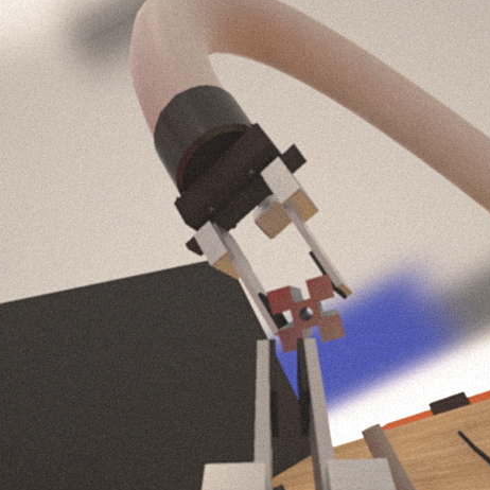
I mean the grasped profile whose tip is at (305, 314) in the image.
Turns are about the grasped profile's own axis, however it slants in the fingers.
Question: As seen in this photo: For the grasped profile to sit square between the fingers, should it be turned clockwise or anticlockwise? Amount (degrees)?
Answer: 21° anticlockwise
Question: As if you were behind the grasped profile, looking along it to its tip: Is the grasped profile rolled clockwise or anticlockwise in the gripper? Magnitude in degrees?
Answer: 21° anticlockwise
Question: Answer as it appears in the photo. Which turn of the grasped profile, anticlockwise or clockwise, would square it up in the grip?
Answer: anticlockwise
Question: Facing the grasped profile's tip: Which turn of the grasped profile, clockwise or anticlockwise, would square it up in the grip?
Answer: anticlockwise
